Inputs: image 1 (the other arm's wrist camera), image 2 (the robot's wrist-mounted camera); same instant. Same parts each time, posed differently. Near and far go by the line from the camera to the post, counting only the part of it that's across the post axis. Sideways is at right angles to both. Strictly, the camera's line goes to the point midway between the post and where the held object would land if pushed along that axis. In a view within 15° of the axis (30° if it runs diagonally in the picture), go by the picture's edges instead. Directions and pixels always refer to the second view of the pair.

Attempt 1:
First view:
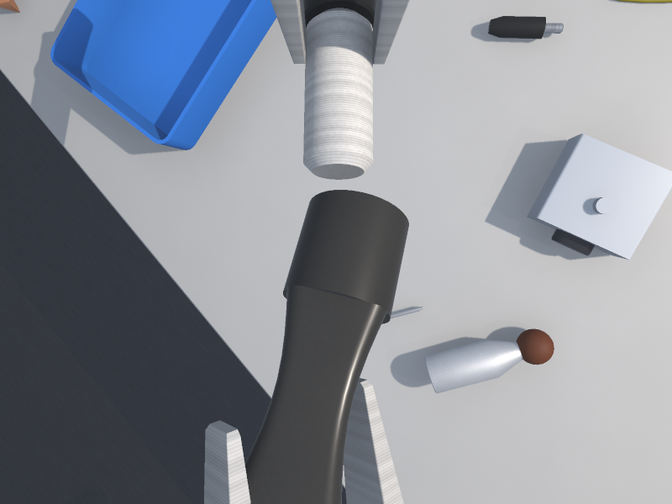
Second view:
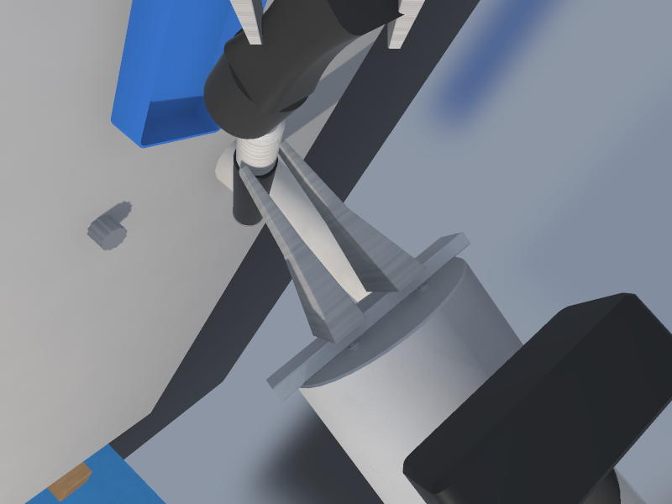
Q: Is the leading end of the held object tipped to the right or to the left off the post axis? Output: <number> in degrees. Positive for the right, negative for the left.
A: -19

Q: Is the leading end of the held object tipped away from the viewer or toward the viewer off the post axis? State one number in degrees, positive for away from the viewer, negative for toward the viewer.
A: 1

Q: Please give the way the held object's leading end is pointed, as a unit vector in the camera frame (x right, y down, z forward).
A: [-0.52, 0.11, 0.85]

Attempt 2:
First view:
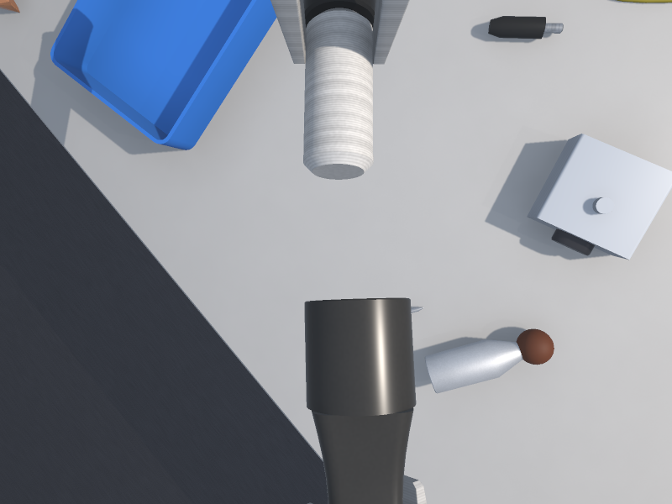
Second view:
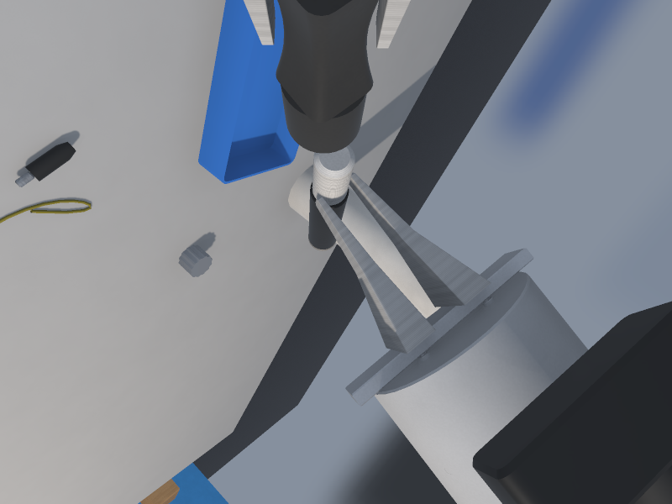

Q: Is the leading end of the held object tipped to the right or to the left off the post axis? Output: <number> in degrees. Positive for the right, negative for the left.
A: 2

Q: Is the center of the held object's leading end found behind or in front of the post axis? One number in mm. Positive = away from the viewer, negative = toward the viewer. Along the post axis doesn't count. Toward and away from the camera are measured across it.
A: -1.0

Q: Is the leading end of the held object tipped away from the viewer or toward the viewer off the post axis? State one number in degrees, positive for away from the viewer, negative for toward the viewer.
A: 2

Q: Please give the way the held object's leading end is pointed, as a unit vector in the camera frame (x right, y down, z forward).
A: [-0.03, 0.20, 0.98]

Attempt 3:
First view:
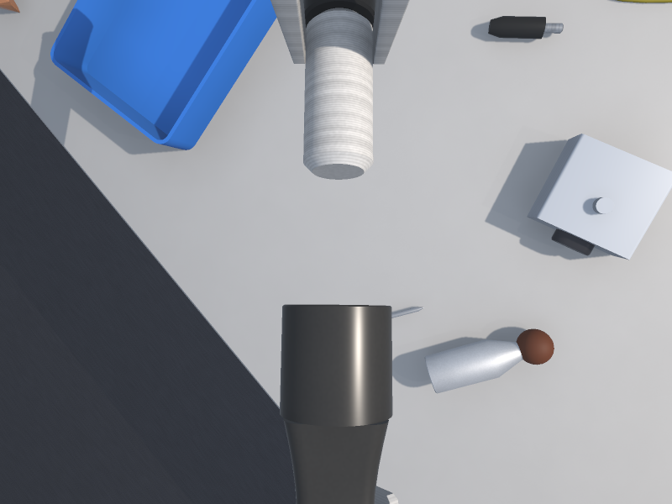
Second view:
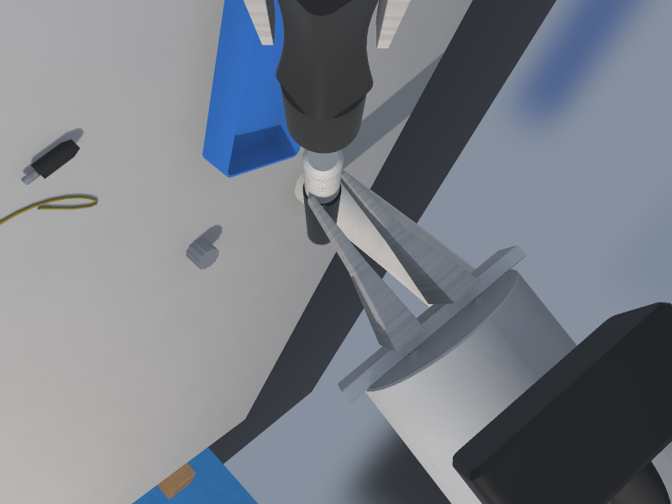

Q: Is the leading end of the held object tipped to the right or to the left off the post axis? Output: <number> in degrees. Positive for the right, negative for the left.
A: 0

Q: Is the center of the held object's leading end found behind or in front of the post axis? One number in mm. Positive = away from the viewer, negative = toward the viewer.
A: 0.0

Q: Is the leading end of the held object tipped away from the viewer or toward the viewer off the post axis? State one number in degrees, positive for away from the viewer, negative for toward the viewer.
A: 0

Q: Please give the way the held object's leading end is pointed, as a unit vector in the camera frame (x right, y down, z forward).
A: [-0.03, 0.20, 0.98]

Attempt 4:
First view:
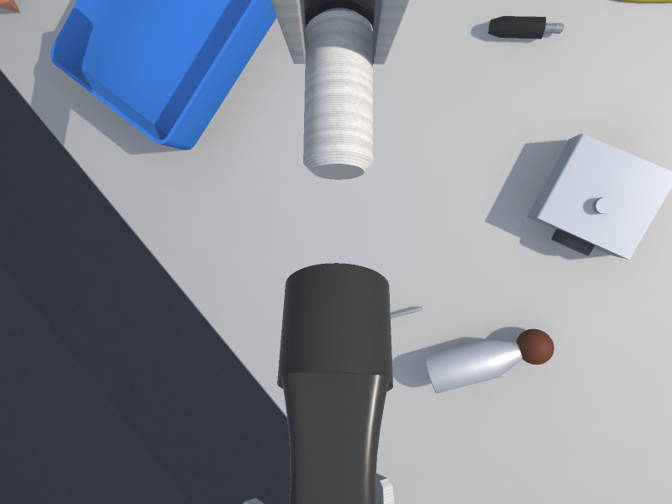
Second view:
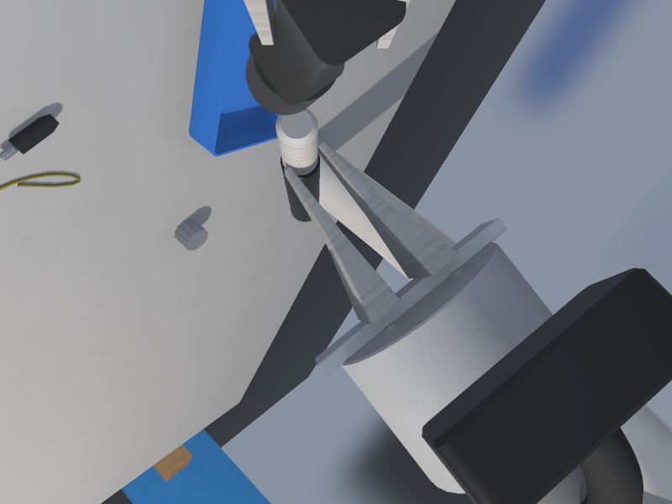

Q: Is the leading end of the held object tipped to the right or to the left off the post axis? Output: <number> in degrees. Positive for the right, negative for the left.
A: -12

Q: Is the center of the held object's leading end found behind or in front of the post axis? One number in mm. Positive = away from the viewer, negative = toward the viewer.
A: 3.9

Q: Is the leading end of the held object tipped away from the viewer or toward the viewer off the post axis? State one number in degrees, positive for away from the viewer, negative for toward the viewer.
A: 18

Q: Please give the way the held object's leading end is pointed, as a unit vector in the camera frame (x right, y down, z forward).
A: [-0.27, -0.12, 0.96]

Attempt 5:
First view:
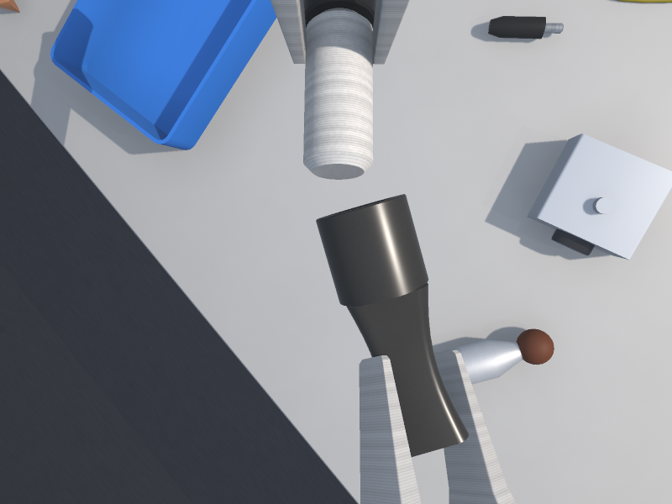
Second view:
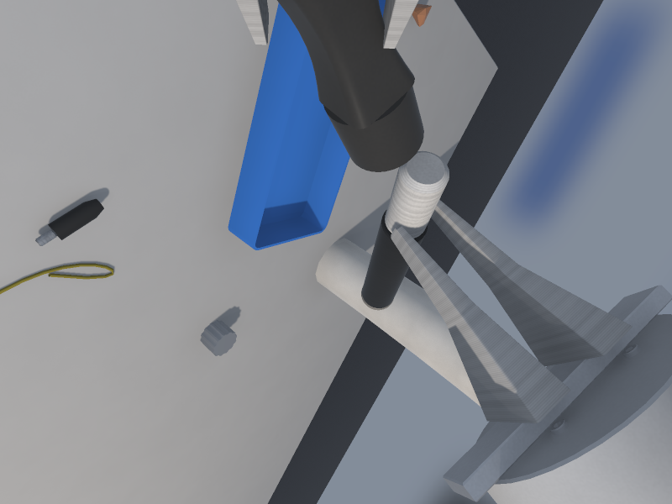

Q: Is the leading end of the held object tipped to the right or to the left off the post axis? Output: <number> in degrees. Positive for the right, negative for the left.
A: 20

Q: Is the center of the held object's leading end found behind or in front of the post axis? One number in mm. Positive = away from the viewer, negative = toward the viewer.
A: 2.8

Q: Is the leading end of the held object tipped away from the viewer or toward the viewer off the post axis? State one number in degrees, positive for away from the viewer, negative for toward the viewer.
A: 7

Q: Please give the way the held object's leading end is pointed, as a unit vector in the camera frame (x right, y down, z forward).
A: [0.33, 0.39, 0.86]

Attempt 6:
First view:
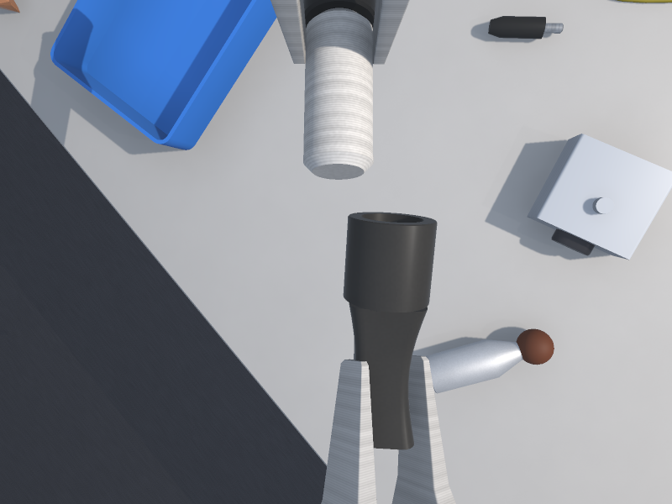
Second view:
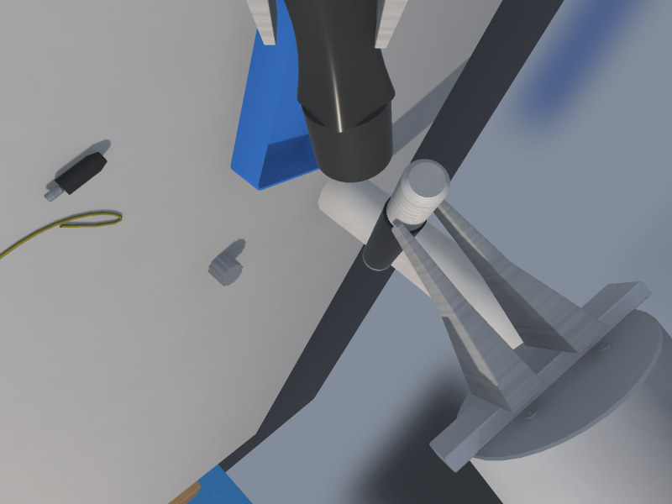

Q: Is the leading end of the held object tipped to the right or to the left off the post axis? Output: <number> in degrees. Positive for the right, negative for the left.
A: 15

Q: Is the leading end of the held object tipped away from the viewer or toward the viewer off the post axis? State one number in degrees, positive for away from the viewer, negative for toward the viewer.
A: -12

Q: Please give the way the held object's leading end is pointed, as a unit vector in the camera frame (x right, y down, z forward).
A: [0.14, 0.48, 0.86]
